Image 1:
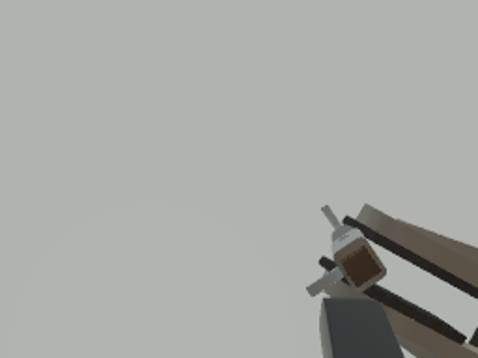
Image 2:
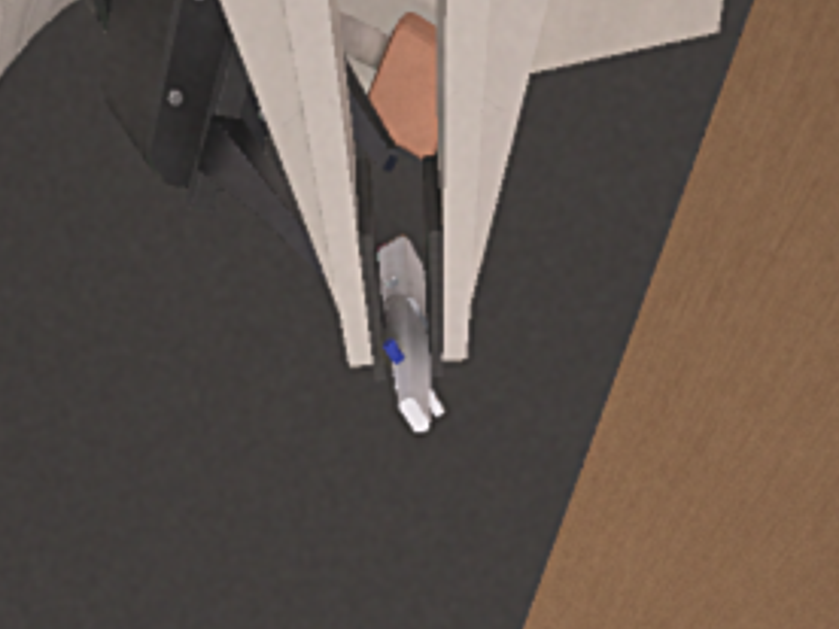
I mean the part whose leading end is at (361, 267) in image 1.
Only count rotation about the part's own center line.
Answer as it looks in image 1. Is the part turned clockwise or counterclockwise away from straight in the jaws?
Clockwise

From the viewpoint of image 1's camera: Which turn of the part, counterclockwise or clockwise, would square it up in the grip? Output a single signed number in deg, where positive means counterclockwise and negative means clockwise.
26

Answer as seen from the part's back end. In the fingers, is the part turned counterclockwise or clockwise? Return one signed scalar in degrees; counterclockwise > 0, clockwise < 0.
26
